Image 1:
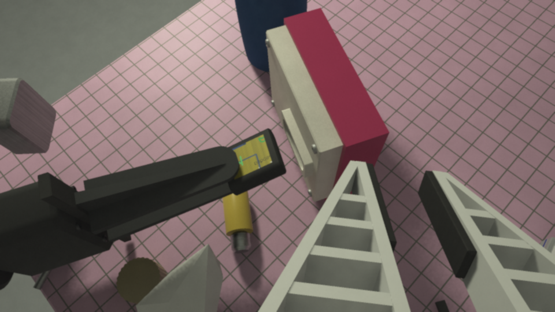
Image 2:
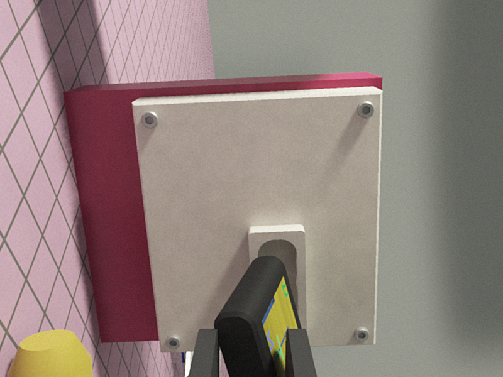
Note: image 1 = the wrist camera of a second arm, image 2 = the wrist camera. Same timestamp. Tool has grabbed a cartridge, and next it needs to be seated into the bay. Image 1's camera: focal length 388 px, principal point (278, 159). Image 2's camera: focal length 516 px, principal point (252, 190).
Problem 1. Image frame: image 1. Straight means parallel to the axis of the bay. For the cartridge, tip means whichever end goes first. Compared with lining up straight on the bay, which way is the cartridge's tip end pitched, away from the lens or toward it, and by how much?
Toward the lens, 14°
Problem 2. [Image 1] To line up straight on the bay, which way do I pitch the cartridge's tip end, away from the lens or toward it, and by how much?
Away from the lens, 14°
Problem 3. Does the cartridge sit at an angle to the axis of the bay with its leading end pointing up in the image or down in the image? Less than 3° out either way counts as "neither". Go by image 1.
up
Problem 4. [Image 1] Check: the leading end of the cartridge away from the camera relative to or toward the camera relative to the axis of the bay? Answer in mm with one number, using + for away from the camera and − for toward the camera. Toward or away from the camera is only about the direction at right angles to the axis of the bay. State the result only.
+0.4
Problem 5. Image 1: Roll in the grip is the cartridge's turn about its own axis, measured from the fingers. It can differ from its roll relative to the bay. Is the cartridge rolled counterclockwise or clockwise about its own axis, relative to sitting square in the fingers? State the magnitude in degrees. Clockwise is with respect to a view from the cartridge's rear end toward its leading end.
counterclockwise, 16°
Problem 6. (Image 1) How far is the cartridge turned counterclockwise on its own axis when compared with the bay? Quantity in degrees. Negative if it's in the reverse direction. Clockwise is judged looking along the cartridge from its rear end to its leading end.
+13
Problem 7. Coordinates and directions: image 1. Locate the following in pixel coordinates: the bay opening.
(292, 144)
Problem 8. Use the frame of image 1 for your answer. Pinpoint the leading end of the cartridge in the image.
(277, 149)
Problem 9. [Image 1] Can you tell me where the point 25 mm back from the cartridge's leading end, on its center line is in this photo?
(243, 165)
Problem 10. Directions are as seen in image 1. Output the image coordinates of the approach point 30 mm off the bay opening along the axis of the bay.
(248, 158)
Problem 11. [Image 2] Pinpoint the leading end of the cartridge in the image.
(278, 305)
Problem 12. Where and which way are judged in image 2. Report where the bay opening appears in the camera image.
(278, 290)
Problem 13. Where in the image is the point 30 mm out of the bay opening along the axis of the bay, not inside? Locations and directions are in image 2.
(283, 340)
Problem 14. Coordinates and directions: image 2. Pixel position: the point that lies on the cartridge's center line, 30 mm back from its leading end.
(253, 360)
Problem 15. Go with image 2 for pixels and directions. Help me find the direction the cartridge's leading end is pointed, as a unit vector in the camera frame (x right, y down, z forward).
[0.27, -0.29, 0.92]
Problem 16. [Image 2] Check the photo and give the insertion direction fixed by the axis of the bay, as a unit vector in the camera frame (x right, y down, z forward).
[0.00, -0.29, 0.96]
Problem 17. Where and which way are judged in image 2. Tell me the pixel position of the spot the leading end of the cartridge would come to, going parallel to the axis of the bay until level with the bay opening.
(277, 290)
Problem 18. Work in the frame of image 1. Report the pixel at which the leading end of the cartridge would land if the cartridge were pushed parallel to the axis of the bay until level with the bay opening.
(292, 144)
